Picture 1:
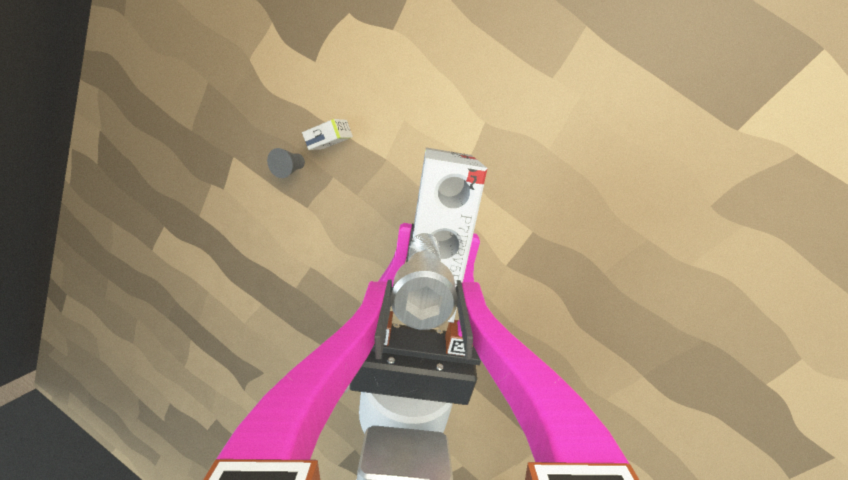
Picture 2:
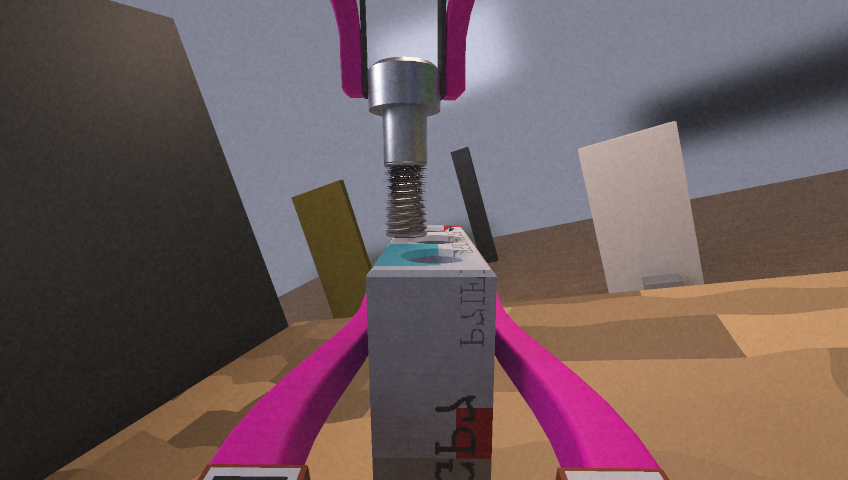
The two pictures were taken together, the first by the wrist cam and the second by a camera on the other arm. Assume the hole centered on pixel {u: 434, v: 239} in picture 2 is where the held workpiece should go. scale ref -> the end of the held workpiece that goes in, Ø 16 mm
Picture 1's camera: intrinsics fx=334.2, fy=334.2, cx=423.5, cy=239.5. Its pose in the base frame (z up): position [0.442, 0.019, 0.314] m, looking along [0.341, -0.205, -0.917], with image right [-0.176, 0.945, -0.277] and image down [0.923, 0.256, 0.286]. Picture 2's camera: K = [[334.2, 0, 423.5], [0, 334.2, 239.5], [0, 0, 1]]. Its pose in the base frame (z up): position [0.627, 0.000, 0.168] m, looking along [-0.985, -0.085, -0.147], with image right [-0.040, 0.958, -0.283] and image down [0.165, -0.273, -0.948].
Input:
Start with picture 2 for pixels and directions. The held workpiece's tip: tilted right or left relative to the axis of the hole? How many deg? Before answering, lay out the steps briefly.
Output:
Tip at (406,235)
50 mm back along its center line: (404,91)
If it were straight, that would be at (404,91)
The difference has a component of 0.0 px left
At about 2.9 px/mm, that's 0.0 / 2.9 = 0.0 mm
Its tail end leans asin(0.0 / 50) = 0° that way
So: 0 degrees
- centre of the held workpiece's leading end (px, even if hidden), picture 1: (424,246)
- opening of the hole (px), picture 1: (444,246)
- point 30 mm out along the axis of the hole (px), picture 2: (434,156)
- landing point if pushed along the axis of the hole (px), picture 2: (406,239)
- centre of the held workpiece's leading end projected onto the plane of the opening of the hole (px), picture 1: (424,245)
